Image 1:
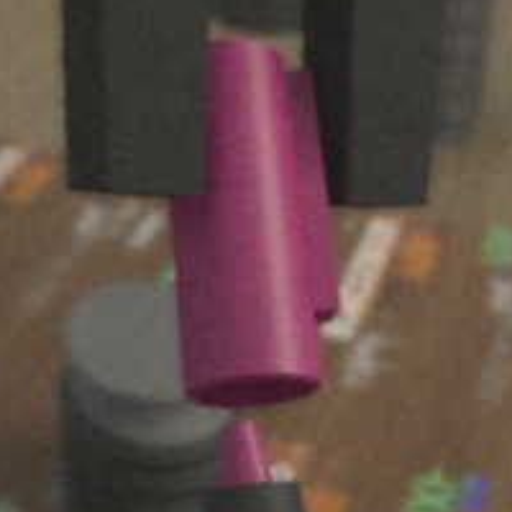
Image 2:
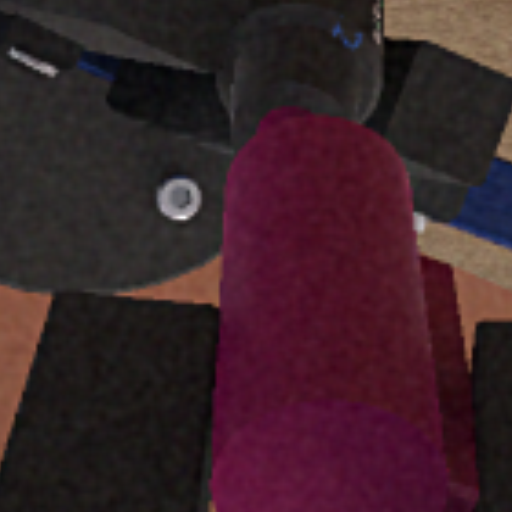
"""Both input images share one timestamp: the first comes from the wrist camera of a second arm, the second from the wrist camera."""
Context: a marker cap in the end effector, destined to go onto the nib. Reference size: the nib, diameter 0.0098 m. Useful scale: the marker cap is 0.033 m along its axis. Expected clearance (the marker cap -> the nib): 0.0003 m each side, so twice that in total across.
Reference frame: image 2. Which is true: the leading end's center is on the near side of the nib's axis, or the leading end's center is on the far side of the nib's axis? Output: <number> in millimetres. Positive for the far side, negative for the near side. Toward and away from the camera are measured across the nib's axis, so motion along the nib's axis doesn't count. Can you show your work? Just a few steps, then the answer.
Image 2: leading end at (317, 191), nib at (286, 174)
Image 1: leading end at (253, 393), nib at (239, 425)
Let g be the gap along the axis, d the offset away from image 2's camera, and s the offset to the right in image 2
s ≈ 2.2 mm
In image 2 it looks 0.9 mm out along the axis: 0.51 g + 0.86 d - 0.01 s = 0.9
In image 1 it looks 2.6 mm out along the axis: 0.99 g + 0.15 d - 0.07 s = 2.6
Solving: g = 2.9 mm, d = -0.6 mm
Answer: -0.6
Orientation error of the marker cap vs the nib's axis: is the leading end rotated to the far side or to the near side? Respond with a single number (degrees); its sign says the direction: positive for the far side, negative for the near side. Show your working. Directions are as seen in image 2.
If it were straight, the marker cap would be seen about 31° from end-on
It's seen about 30° from end-on
Its rear end leans 31 - 30 = 1° to the near side, so its leading end points to the far side
Answer: 1
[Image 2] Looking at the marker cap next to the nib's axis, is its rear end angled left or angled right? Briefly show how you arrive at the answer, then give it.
Leading end at (317, 191)
30 mm back along its center line: (328, 455)
If it were straight, that would be at (295, 460)
The difference has a component of 32.4 px right
At about 18.63 px/mm, that's 32.4 / 18.63 = 1.7 mm
Its rear end leans asin(1.7 / 30) = 3° that way, so its leading end points left
Answer: Right
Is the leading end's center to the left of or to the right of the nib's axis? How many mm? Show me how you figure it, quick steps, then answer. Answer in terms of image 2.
Leading end at (317, 191), nib at (286, 174)
Gap along the axis ≈ 3.0 mm
Pushed straight on, it lands at (319, 170)
Its miss has a component of 32.5 px right
Scale that way ≈ 14.53 px/mm
Offset = 32.5 / 14.53 = 2.2 mm
Answer: Right, 2.2 mm
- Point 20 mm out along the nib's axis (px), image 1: (208, 214)
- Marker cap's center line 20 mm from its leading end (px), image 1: (233, 190)
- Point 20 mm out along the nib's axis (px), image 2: (267, 335)
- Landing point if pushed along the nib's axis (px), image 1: (258, 425)
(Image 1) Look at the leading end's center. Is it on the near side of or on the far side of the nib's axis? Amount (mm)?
Far side, 1.6 mm
